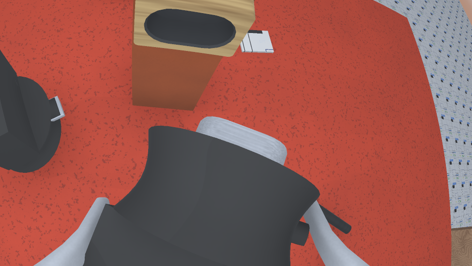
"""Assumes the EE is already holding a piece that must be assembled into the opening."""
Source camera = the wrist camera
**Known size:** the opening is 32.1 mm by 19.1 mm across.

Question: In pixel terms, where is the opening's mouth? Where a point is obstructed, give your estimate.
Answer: (190, 30)
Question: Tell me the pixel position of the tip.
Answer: (244, 135)
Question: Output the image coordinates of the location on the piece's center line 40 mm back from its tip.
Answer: (198, 251)
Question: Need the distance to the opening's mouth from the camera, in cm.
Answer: 10.3 cm
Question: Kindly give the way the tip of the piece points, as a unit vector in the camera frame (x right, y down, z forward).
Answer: [0.36, -0.88, 0.32]
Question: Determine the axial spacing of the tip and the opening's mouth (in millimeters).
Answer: 37.5 mm
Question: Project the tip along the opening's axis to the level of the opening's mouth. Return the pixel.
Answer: (240, 41)
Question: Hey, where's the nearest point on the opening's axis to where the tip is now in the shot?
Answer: (185, 129)
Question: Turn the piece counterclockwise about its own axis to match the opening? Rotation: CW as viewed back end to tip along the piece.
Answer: no
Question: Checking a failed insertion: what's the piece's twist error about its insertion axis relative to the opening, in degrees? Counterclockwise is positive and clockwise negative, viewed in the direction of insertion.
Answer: 16°
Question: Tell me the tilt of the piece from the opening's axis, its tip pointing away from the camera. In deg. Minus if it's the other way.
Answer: 1
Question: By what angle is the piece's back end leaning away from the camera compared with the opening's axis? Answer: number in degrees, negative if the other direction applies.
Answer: -1
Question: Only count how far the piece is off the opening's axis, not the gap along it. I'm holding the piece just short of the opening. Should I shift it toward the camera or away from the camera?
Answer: I should shift it toward the camera.
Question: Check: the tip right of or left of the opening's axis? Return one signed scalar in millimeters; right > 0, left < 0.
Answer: 18.8
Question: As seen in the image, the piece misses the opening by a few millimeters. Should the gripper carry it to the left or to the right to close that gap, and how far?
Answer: To the left, 18.8 mm
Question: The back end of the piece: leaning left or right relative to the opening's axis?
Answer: left
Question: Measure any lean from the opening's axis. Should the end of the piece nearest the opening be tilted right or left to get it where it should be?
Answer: left
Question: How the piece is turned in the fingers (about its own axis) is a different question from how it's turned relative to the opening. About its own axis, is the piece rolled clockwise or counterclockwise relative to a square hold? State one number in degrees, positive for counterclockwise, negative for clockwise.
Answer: 0
